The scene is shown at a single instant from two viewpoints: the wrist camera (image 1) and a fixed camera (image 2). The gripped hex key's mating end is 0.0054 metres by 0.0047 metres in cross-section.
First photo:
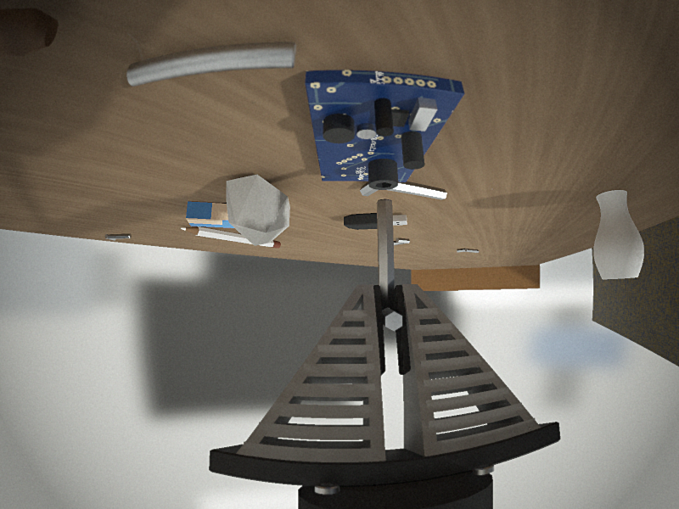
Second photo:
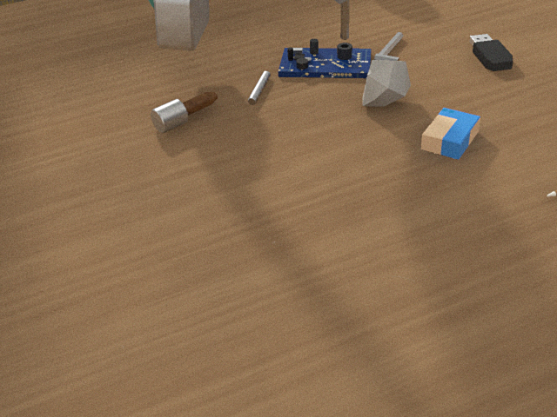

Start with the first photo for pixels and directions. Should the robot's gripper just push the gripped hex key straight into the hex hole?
Yes. It's lined up and straight, so guide it straight in.
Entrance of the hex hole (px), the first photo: [383, 185]
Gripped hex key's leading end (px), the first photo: [384, 200]
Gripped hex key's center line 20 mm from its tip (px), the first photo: [385, 263]
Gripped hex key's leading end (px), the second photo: [344, 38]
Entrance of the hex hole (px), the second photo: [344, 46]
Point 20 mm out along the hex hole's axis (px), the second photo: [344, 16]
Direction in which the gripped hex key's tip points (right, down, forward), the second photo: [0.05, 0.78, 0.62]
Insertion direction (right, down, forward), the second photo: [0.06, 0.78, 0.62]
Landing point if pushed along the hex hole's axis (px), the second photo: [344, 46]
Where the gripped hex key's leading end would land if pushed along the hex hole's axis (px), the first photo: [383, 185]
